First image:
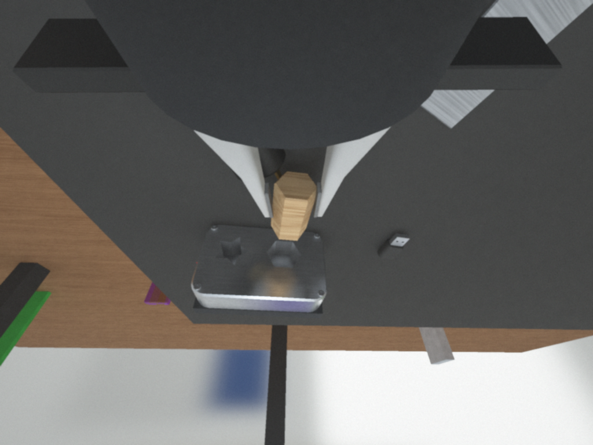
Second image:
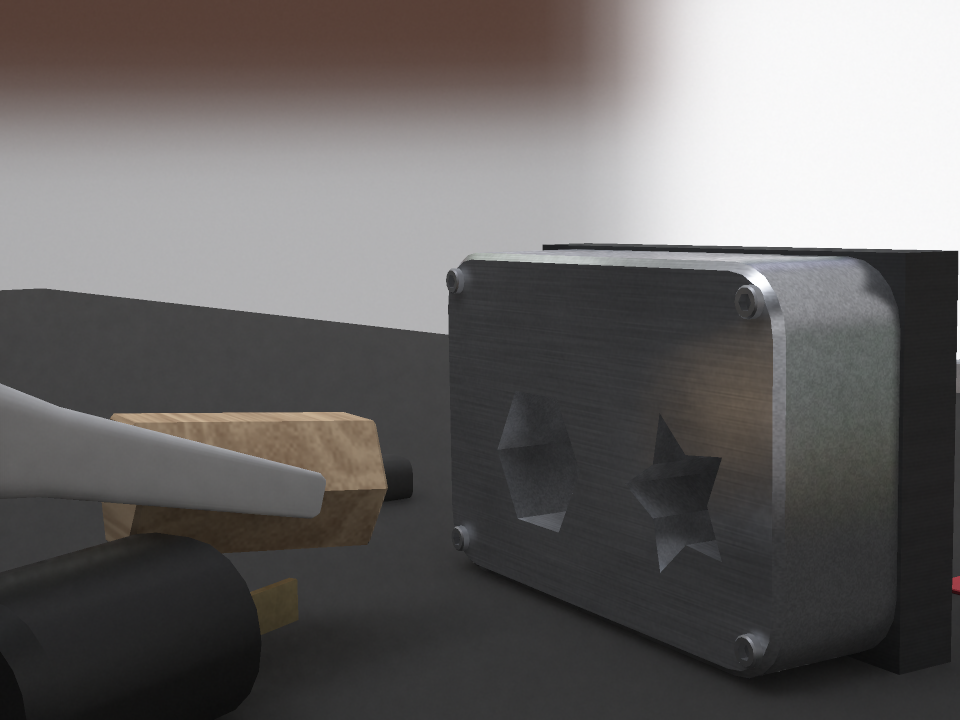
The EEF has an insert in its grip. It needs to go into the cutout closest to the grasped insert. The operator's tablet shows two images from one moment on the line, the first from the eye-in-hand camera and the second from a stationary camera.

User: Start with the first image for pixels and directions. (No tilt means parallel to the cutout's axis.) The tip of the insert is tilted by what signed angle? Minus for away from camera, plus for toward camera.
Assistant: -4.6°
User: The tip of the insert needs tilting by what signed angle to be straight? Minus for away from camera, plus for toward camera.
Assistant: +4.6°
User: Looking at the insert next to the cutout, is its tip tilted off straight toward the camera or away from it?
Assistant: Its tip is tilted off away from the camera.
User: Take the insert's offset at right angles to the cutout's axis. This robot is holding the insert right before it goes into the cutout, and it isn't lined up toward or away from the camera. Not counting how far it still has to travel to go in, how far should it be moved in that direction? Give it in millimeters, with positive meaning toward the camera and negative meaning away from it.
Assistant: -0.9 mm
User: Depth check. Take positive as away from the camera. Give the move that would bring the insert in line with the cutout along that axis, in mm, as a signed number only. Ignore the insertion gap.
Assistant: +0.9
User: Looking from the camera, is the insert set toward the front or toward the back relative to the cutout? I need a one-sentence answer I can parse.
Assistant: It is set toward the front.
